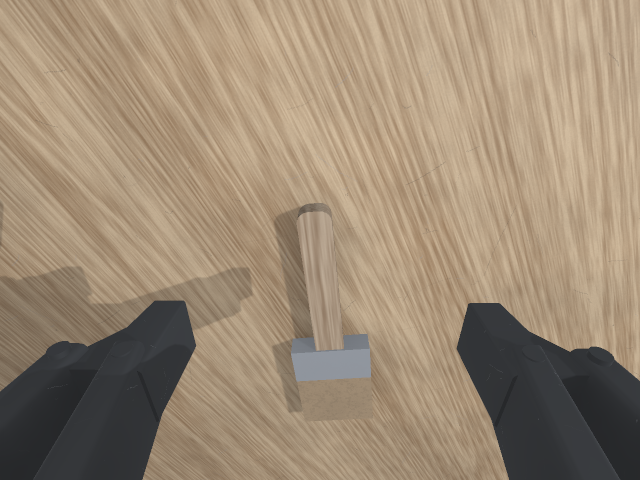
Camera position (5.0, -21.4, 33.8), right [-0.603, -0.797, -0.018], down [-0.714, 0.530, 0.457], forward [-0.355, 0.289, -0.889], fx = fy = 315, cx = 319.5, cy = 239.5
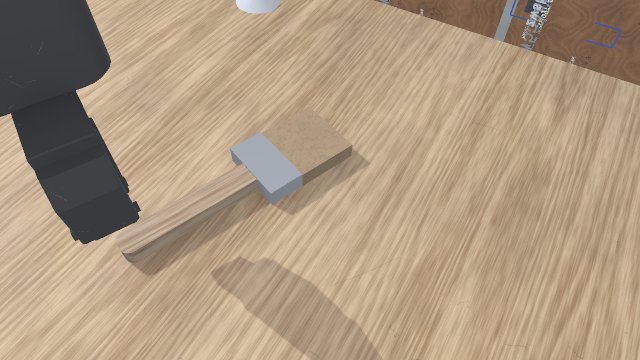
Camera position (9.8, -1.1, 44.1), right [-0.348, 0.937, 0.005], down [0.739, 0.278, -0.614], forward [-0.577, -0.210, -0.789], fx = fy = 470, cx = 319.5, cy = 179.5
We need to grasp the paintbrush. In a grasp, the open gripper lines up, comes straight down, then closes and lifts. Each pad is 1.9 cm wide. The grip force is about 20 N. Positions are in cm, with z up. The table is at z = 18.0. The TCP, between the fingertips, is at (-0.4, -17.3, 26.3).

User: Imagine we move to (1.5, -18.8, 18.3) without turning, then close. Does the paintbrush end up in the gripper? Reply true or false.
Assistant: false
